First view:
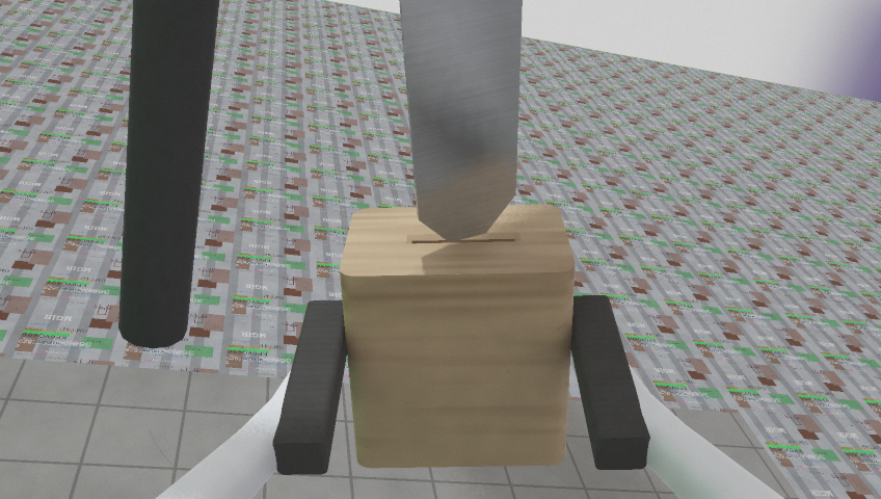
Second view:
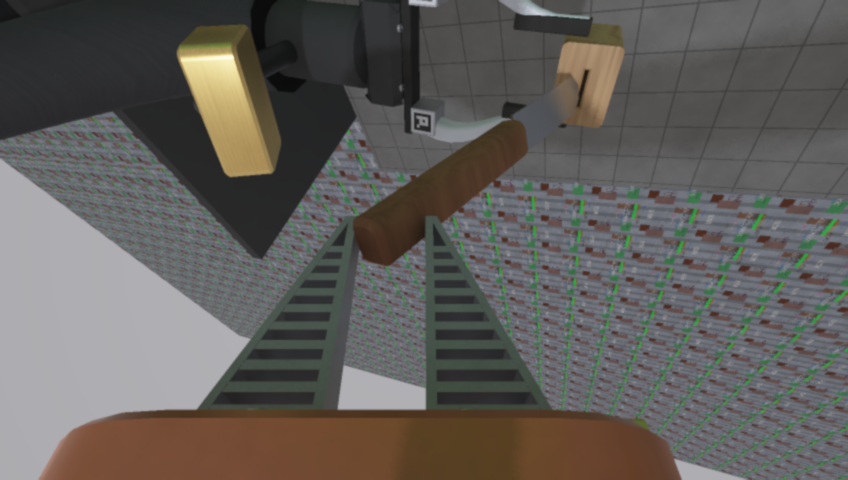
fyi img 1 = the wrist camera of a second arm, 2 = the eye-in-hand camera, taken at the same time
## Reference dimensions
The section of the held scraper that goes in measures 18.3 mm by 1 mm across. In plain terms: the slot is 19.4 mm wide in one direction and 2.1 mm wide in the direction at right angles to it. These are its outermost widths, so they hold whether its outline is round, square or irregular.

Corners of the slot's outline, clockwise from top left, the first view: (411, 236), (514, 234), (515, 239), (411, 241)
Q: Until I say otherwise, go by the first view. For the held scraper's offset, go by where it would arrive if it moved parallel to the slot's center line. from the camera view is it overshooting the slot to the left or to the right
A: to the right
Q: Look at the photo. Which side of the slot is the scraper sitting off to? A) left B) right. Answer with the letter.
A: B
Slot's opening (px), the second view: (581, 89)
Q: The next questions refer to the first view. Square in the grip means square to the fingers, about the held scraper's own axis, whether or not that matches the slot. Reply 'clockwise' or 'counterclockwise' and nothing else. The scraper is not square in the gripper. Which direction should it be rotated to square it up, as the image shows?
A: clockwise
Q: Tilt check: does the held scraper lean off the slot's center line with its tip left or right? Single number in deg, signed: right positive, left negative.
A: 0
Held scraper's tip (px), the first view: (467, 237)
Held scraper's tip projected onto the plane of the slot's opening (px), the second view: (577, 90)
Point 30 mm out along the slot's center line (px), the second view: (579, 112)
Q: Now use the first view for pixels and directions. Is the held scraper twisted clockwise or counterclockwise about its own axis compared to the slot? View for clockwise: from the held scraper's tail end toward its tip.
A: Counterclockwise
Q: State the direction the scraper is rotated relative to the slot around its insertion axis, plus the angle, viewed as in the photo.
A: counterclockwise, 19°
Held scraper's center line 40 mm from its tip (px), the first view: (463, 50)
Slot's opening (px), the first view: (463, 237)
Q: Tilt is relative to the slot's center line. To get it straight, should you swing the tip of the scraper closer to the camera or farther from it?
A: closer
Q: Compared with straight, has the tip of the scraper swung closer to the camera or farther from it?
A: farther
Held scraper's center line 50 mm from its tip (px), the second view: (534, 123)
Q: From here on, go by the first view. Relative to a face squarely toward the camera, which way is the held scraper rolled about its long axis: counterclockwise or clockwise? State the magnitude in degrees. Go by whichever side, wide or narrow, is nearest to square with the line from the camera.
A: Counterclockwise, 19°
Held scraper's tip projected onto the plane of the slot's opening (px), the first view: (467, 242)
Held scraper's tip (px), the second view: (577, 91)
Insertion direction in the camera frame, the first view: [0.03, 0.89, 0.45]
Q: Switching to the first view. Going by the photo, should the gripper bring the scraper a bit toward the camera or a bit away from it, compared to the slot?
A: A bit away from the camera, 2 mm.
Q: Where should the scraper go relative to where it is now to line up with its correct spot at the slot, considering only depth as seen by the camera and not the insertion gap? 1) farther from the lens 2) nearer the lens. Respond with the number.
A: 1
